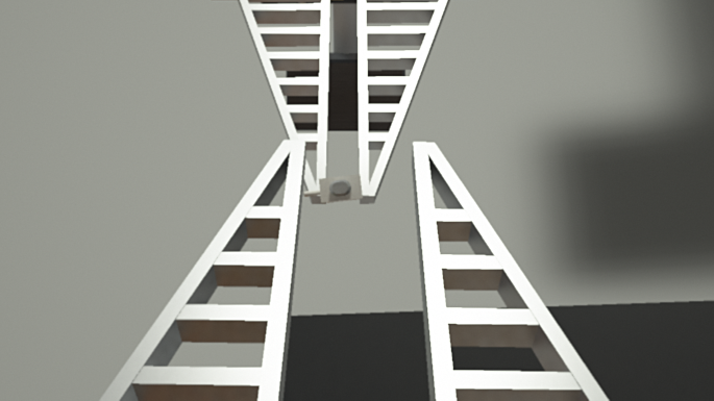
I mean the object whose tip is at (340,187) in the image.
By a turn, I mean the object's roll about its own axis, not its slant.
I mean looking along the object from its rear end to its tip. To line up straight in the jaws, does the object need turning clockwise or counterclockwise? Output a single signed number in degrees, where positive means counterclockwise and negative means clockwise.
+6

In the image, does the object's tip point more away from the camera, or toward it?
Toward
